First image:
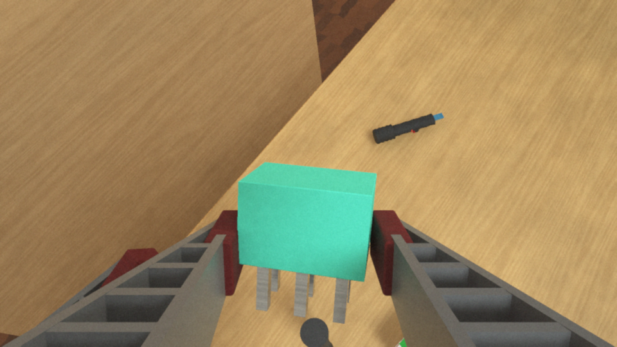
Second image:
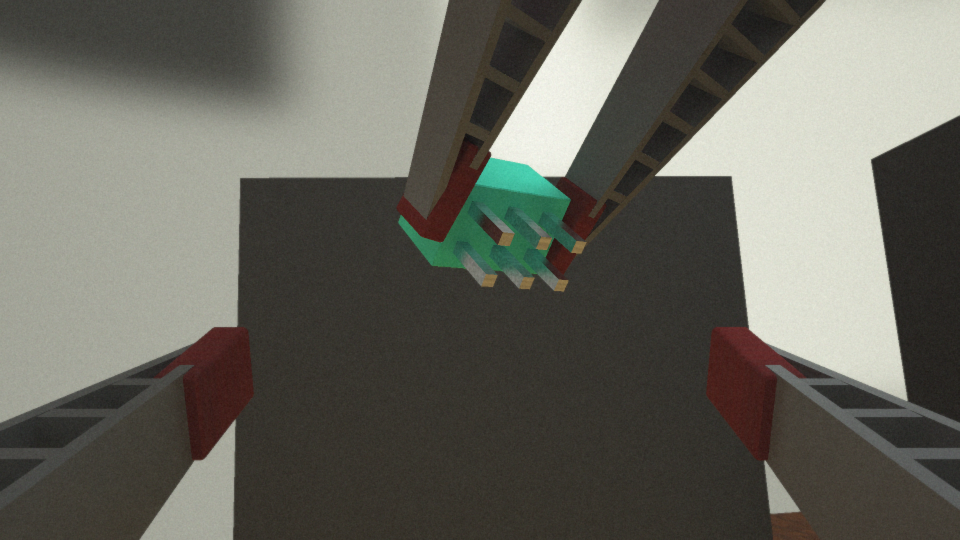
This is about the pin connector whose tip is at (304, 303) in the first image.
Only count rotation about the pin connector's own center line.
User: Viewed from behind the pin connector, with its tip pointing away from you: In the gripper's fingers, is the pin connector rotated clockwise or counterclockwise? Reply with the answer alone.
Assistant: Clockwise
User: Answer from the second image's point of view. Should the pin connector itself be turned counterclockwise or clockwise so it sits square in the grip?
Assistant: Clockwise
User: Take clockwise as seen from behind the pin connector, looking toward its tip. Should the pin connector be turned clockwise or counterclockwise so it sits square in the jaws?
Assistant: Counterclockwise
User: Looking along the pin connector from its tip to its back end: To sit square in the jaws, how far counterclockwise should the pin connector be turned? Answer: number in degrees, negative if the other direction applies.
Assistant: -11
